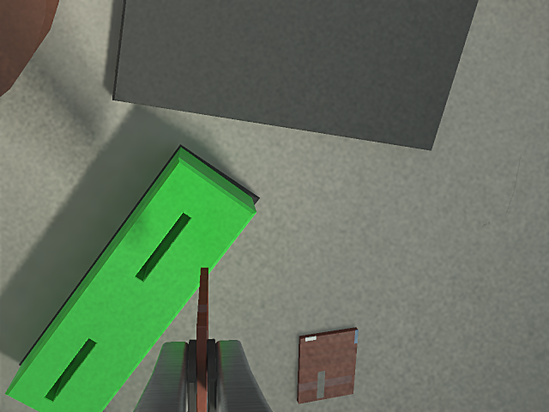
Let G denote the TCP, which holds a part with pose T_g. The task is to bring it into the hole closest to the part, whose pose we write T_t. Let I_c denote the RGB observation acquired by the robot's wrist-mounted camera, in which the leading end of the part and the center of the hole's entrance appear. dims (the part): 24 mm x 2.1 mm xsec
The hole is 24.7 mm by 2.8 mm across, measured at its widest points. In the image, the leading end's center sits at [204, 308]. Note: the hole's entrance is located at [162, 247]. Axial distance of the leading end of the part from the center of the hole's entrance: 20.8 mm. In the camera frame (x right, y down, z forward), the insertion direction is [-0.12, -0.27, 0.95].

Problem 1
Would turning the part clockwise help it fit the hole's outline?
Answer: Yes.

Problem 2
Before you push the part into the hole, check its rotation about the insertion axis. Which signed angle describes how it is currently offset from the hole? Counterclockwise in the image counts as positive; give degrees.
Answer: +35.7°

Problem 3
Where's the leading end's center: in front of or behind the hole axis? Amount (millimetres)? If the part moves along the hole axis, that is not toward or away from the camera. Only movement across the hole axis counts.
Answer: behind, 8.8 mm

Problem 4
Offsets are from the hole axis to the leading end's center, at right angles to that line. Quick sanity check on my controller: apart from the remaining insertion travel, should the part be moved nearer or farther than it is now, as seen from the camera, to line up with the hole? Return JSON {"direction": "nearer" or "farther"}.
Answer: {"direction": "nearer"}

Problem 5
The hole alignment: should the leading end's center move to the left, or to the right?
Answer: left

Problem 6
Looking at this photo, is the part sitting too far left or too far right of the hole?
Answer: It's sitting too far right.

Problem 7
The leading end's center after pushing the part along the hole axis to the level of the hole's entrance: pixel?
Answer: [204, 277]
